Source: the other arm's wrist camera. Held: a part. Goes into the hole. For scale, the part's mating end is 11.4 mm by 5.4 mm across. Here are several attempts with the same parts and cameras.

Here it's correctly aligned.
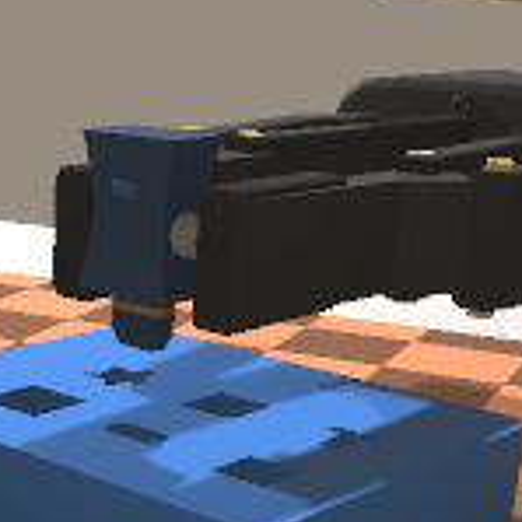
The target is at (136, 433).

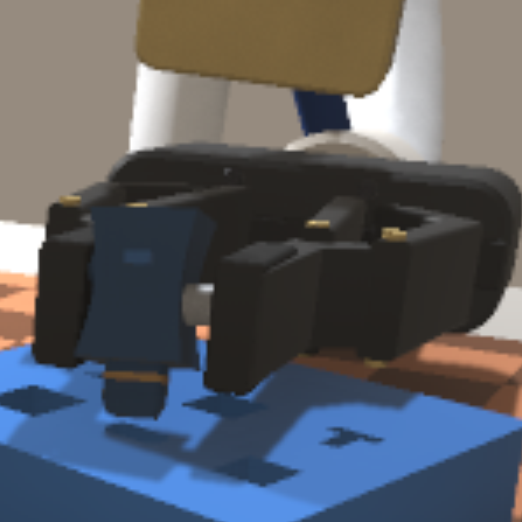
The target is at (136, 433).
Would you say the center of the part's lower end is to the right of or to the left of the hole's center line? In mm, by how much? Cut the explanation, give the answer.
1.0 mm left

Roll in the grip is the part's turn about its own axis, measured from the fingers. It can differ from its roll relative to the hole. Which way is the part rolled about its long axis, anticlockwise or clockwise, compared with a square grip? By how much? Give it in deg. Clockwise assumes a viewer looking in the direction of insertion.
3.6° clockwise

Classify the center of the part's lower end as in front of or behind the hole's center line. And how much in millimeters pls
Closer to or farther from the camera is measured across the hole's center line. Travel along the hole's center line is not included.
1.5 mm behind

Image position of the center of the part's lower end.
(132, 417)

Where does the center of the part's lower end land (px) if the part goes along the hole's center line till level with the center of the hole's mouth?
(131, 430)

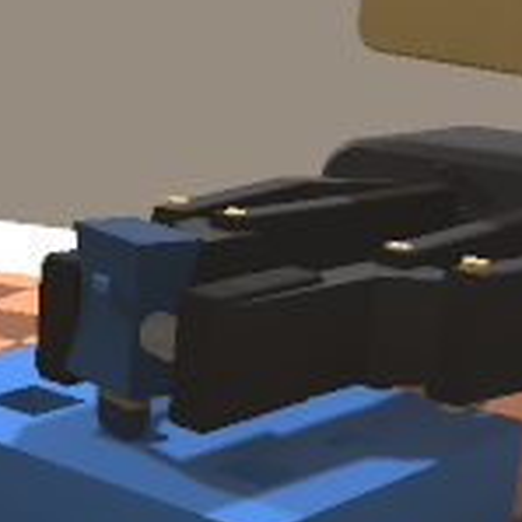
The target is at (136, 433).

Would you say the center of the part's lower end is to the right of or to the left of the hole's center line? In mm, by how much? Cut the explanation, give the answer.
2.8 mm left

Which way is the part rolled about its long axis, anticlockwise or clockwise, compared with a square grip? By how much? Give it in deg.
13.3° clockwise

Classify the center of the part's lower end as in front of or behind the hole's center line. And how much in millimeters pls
1.2 mm in front

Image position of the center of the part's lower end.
(120, 432)

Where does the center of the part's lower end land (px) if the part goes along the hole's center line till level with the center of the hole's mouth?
(120, 434)

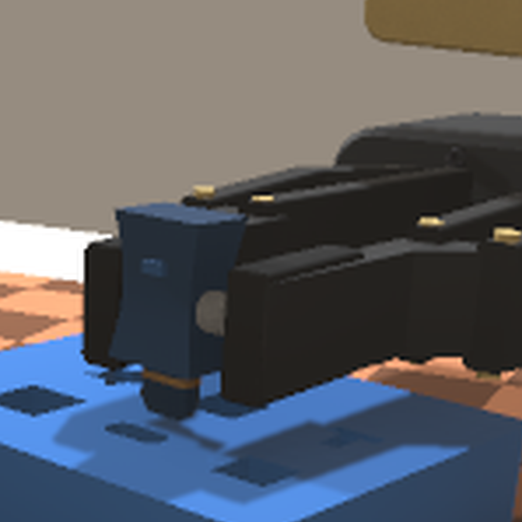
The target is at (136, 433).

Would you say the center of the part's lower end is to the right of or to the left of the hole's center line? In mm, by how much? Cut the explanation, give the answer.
5.4 mm right

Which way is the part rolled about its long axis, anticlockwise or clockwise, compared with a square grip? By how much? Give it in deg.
4.4° clockwise

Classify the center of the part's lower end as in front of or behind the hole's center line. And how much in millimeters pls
7.1 mm behind

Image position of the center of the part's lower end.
(168, 413)

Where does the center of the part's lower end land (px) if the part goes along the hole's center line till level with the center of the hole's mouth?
(168, 422)
